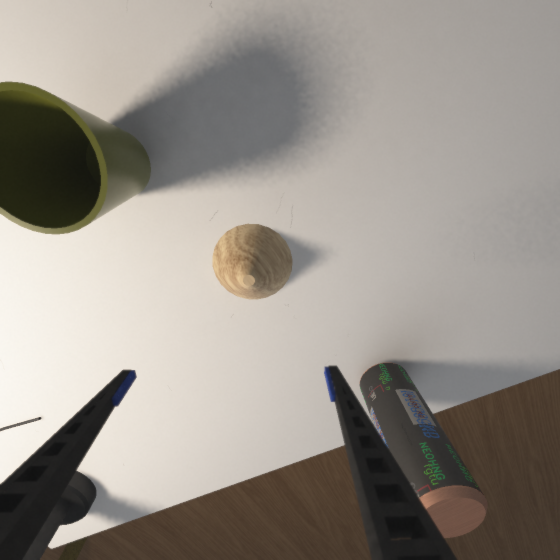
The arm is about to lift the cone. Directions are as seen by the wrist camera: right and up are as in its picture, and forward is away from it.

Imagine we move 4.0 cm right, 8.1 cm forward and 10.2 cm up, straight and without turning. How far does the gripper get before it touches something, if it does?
All the way

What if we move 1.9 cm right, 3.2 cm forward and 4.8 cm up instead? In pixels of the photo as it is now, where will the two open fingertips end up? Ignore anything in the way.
[195, 273] and [347, 270]

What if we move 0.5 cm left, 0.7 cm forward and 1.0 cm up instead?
[133, 348] and [311, 345]

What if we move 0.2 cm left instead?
[133, 373] and [320, 369]

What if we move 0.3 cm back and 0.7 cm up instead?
[133, 359] and [325, 355]

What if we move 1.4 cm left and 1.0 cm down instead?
[106, 394] and [294, 390]

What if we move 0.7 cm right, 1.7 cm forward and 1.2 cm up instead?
[164, 339] and [331, 336]

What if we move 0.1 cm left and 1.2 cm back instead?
[120, 382] and [326, 378]

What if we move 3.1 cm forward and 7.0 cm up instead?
[163, 236] and [315, 233]
